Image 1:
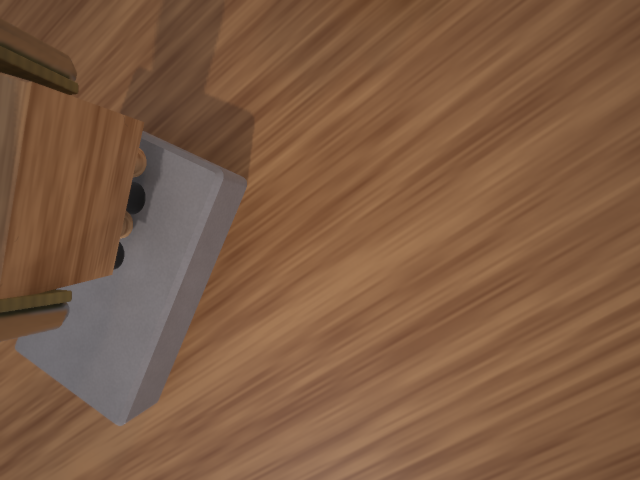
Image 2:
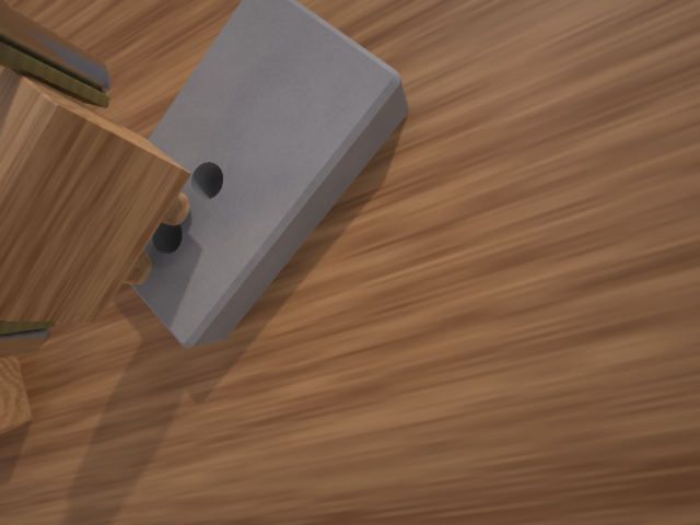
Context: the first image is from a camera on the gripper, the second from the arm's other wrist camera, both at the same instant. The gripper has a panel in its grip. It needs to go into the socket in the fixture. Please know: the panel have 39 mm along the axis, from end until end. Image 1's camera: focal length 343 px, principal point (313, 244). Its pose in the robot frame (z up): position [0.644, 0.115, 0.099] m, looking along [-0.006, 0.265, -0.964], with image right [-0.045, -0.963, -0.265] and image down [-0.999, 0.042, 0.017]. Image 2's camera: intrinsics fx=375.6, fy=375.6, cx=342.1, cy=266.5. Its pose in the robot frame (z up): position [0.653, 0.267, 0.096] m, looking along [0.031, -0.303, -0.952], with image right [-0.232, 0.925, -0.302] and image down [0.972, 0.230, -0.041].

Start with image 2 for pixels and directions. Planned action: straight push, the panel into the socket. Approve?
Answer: No. Swing the panel's tail end 5° down in the image and 4° closer to the camera, pivoting on its leading end. Turn it 7° clockwise, as seen from its tail end. Move the panel 9.1 mm up in the image and 5.0 mm closer to the camera. Then guide it straight in.
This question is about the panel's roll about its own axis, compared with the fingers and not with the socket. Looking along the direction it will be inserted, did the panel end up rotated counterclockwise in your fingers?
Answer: No
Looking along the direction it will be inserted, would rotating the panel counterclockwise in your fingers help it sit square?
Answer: Yes
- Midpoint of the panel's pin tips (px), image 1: (127, 193)
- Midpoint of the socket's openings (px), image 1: (121, 226)
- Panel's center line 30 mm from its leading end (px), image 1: (21, 187)
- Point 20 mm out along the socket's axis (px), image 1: (54, 223)
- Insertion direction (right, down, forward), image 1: [0.26, -0.02, 0.96]
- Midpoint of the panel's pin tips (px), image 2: (159, 239)
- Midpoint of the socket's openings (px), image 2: (186, 208)
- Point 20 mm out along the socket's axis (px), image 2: (119, 190)
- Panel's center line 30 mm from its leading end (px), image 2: (29, 204)
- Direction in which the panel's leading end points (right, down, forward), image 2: [0.35, 0.15, 0.93]
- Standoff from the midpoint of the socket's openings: 2.0 mm
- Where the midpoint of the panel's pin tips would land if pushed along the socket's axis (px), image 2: (164, 239)
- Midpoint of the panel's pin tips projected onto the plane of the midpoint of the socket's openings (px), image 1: (133, 193)
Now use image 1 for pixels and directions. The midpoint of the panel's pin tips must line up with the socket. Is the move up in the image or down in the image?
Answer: Down
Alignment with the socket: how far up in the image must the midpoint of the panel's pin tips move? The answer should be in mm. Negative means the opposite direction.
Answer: -9.9
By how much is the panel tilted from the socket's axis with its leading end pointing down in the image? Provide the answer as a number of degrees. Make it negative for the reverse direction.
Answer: -4
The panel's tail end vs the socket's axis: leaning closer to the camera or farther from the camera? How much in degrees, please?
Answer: Closer, 5°
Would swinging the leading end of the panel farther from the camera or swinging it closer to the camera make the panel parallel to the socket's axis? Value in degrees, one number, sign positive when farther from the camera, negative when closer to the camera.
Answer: -5
